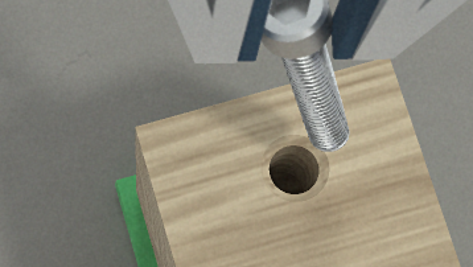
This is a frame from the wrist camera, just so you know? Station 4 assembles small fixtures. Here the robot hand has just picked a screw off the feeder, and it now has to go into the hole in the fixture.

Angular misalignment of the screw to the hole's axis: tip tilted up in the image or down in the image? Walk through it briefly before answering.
Tip at (329, 134)
20 mm back along its center line: (304, 53)
If it were straight, that would be at (354, 92)
The difference has a component of 41.7 px up in the image
At about 9.06 px/mm, that's 41.7 / 9.06 = 4.6 mm
Its back end leans asin(4.6 / 20) = 13° that way, so its tip points down in the image
Answer: down
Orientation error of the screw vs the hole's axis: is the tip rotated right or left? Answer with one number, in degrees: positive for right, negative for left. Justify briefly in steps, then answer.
Tip at (329, 134)
20 mm back along its center line: (304, 53)
If it were straight, that would be at (354, 92)
The difference has a component of 47.3 px left
At about 9.39 px/mm, that's 47.3 / 9.39 = 5.0 mm
Its back end leans asin(5.0 / 20) = 14° that way, so its tip points right
Answer: 14
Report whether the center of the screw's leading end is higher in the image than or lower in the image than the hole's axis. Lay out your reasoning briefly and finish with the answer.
Tip at (329, 134), hole at (295, 168)
Gap along the axis ≈ 9.6 mm
Pushed straight in, it lands at (319, 151)
Its miss has a component of 16.6 px up in the image
Scale that way ≈ 7.73 px/mm
Offset = 16.6 / 7.73 = 2.1 mm
Answer: higher
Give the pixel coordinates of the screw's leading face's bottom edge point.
(329, 152)
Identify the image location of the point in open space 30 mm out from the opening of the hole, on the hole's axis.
(326, 111)
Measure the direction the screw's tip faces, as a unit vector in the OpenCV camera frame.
[0.26, 0.44, 0.86]
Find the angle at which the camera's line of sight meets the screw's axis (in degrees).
27
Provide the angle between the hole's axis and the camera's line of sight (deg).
13
